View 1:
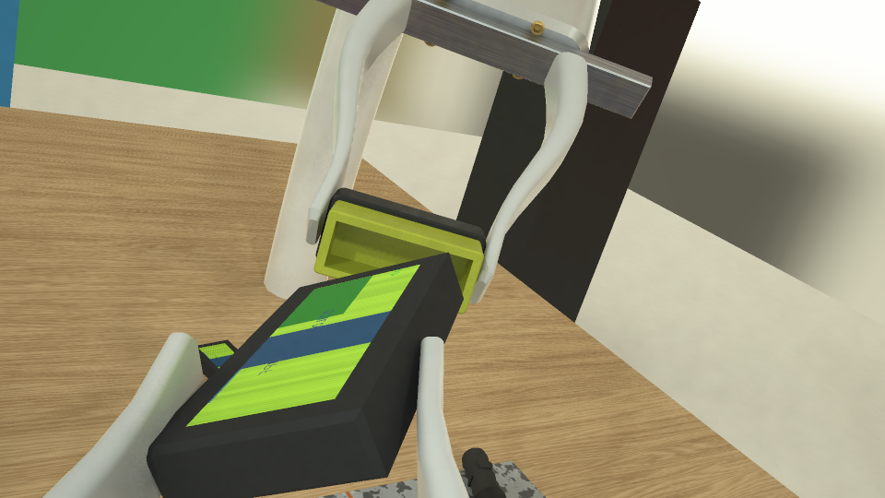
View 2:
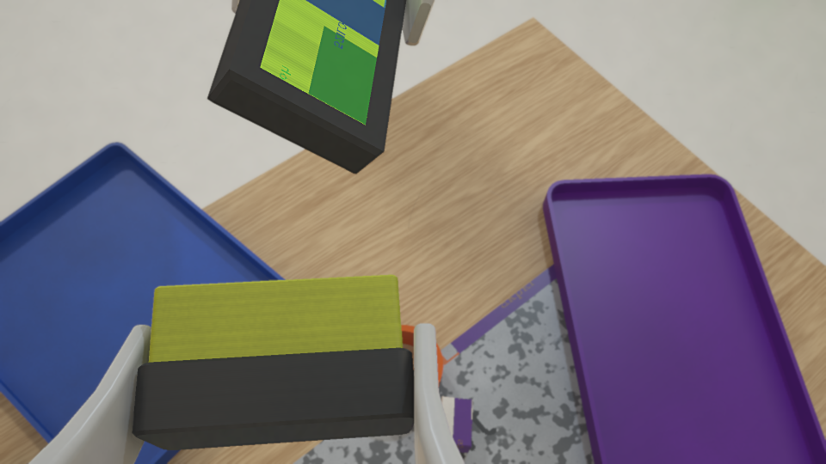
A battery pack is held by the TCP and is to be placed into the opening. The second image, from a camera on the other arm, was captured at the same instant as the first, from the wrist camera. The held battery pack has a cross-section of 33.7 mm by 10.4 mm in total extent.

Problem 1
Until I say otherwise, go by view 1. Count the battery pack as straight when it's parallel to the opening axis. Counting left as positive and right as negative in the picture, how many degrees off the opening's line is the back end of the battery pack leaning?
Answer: 11°
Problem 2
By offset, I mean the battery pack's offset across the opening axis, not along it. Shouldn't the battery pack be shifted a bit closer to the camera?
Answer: No
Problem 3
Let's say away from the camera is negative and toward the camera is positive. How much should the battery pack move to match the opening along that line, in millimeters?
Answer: -2.9 mm
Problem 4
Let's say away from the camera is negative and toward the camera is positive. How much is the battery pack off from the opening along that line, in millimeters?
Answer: +2.9 mm
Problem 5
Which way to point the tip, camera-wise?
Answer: Away from the camera.
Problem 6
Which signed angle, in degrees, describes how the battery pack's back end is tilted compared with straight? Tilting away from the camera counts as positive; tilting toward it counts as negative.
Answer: +7°
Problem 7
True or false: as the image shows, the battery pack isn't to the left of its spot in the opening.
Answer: False
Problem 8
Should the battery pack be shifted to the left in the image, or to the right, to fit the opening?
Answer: It should be shifted to the right.
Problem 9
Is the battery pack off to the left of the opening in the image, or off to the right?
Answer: It's off to the left.
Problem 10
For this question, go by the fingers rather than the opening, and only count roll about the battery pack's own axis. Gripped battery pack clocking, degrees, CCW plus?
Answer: +18°
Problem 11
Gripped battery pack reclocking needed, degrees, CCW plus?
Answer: -18°
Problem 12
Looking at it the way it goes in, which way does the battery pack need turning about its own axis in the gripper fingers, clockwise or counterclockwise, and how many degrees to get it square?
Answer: 18° clockwise
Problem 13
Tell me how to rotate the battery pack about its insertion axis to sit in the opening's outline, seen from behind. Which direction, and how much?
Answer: Clockwise, 34 degrees
